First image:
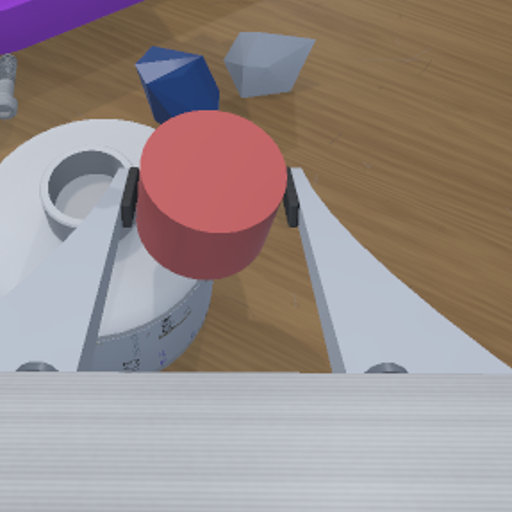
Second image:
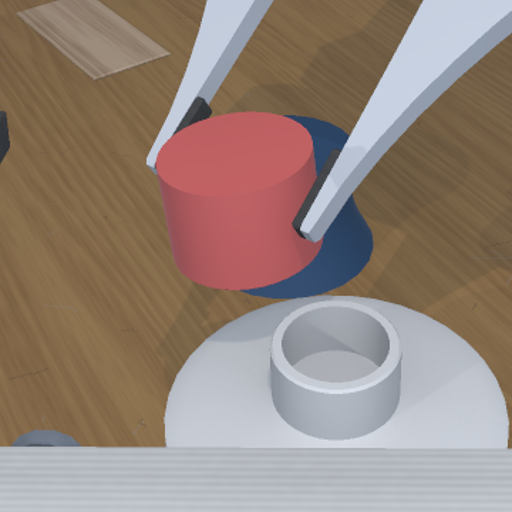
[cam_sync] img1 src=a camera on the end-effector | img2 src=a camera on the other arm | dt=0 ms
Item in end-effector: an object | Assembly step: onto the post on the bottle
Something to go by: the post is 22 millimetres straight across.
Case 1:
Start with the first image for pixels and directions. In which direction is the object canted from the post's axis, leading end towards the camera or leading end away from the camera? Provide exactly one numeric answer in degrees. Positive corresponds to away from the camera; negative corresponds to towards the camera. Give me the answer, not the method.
-1

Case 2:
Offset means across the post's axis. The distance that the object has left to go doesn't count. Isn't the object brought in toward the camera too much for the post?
Yes

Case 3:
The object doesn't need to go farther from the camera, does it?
Yes, it does.

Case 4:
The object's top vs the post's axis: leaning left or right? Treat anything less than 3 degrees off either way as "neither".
Right

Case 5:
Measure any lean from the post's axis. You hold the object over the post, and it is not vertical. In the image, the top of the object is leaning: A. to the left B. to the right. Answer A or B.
B
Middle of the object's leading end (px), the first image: [201, 219]
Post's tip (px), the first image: [88, 183]
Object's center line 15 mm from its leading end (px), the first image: [210, 180]
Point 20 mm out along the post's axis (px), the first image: [77, 131]
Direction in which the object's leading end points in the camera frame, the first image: [-0.10, 0.61, 0.79]
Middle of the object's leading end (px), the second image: [248, 242]
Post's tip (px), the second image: [335, 342]
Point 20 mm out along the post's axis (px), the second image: [335, 246]
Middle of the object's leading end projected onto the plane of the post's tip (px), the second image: [248, 257]
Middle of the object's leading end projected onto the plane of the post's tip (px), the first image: [201, 227]
